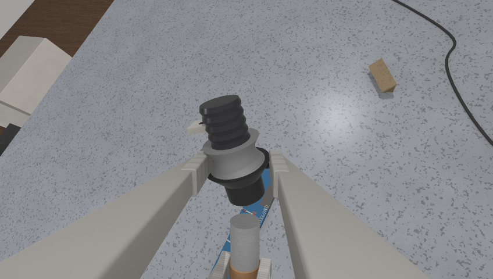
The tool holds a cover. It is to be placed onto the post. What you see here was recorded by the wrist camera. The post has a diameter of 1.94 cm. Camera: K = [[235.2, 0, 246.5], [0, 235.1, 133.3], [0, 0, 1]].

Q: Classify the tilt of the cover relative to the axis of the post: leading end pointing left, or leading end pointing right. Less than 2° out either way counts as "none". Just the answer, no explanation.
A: Right
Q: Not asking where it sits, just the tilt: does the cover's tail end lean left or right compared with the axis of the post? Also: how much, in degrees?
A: Left, 14.2°
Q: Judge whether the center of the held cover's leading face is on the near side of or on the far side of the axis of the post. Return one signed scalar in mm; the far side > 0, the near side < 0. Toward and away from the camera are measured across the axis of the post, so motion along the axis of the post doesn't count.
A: -1.7
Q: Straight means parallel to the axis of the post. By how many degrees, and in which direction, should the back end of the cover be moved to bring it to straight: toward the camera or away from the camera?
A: 13.2°, away from the camera
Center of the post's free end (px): (245, 220)
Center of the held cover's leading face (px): (246, 193)
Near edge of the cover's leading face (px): (247, 205)
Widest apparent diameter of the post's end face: 30 px
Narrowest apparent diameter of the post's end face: 16 px
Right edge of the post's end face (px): (259, 220)
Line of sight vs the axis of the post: 60.2°
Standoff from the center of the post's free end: 19.6 mm
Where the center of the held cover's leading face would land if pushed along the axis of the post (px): (246, 222)
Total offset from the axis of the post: 2.0 mm
